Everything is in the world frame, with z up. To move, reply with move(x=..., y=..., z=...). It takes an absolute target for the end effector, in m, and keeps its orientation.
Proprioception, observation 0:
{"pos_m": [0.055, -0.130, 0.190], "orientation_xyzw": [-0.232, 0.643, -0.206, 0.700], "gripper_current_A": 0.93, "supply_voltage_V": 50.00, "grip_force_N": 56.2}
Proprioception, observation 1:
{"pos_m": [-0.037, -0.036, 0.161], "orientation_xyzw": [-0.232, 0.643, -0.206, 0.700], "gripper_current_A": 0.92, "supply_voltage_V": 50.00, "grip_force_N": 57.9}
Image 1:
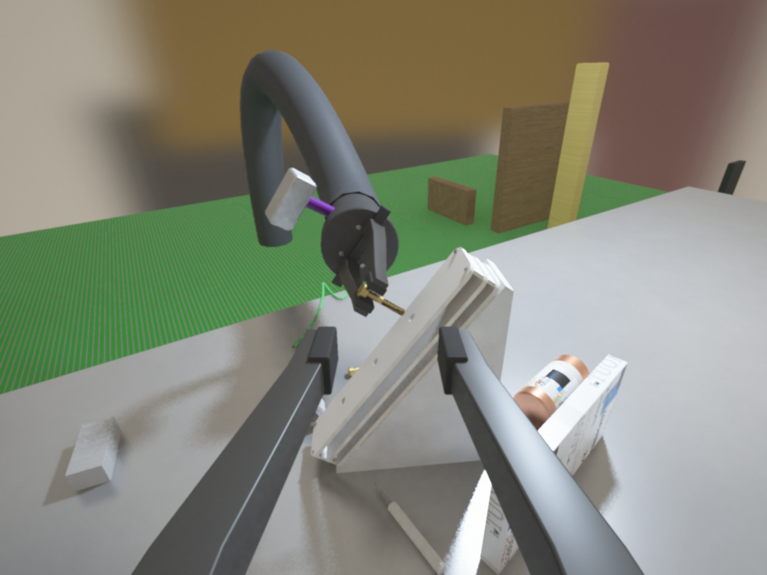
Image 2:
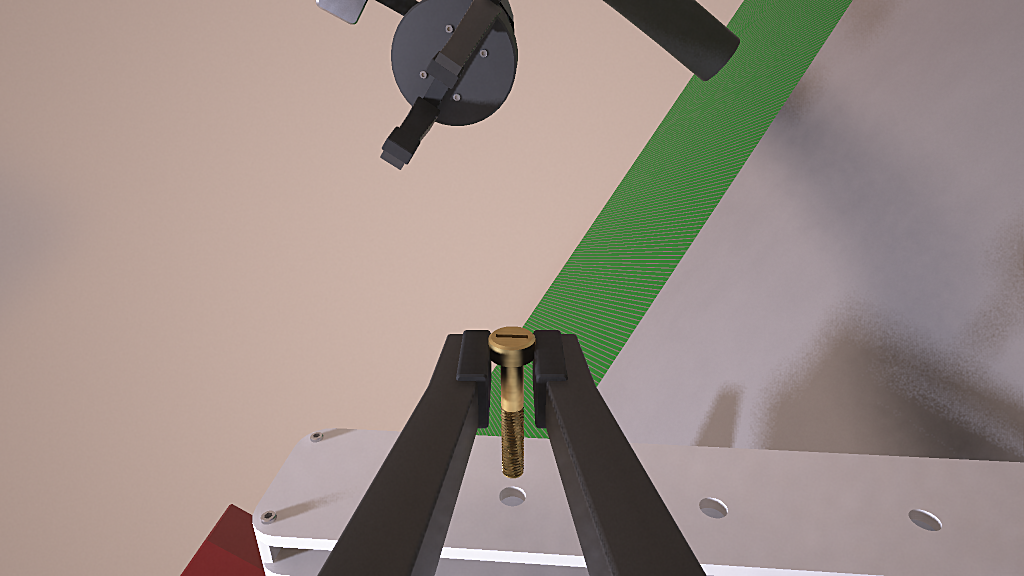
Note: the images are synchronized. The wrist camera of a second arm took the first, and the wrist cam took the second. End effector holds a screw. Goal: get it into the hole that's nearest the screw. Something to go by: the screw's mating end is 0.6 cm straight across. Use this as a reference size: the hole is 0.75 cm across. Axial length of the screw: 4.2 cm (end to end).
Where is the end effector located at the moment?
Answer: [-0.037, -0.036, 0.161]
